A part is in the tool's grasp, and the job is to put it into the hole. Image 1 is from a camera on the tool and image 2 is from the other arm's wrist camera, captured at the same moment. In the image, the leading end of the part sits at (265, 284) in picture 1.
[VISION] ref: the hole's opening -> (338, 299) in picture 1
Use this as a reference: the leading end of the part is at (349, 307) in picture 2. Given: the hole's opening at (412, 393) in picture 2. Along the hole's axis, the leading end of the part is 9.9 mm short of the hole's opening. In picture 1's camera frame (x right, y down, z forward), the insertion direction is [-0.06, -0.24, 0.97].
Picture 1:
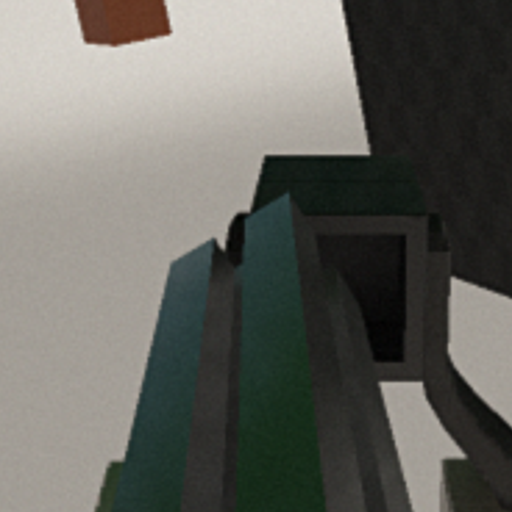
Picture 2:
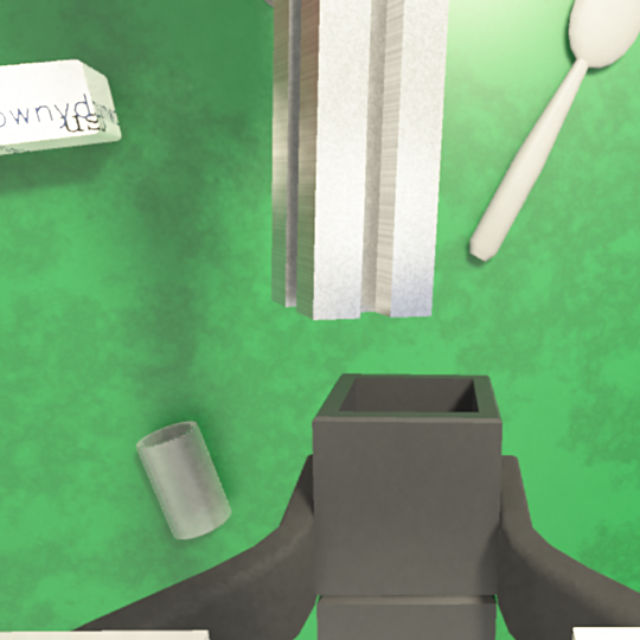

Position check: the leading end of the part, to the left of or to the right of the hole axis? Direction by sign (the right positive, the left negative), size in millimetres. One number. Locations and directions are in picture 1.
-8.0
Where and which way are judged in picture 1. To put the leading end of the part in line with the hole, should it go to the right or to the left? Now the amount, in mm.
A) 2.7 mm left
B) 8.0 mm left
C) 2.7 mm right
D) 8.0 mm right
D
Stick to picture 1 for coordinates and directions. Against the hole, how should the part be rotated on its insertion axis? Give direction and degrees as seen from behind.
Clockwise 31.0°
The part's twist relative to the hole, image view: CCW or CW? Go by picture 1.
CCW
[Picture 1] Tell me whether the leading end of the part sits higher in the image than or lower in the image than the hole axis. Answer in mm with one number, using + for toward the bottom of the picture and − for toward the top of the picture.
-4.2
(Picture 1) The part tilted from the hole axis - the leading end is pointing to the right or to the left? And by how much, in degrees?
Left, 2.5°
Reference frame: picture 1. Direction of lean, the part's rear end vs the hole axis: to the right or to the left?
Right
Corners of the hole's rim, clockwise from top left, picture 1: (270, 233), (406, 233), (405, 363), (272, 363)
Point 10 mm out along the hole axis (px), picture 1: (339, 320)
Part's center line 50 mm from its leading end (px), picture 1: (270, 428)
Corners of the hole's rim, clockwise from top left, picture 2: (355, 377), (473, 378), (479, 412), (338, 411)
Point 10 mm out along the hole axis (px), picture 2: (412, 312)
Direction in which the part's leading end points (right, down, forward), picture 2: [-0.07, 0.98, 0.20]
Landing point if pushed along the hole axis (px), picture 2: (350, 384)
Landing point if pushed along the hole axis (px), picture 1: (269, 265)
